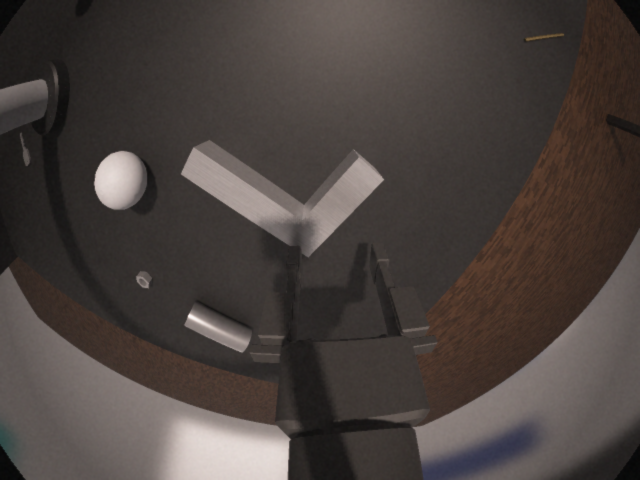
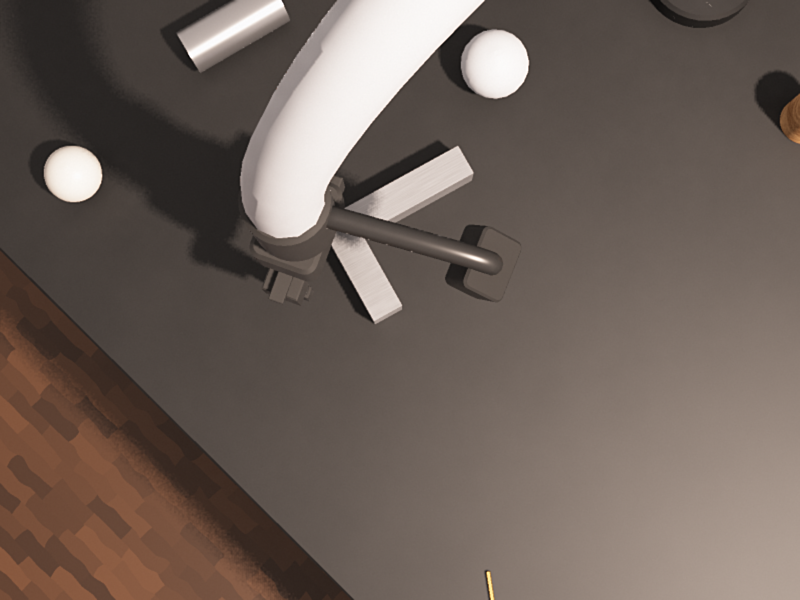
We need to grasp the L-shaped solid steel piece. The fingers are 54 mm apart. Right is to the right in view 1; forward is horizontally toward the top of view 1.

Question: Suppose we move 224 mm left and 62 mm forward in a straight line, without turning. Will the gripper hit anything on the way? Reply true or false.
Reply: true
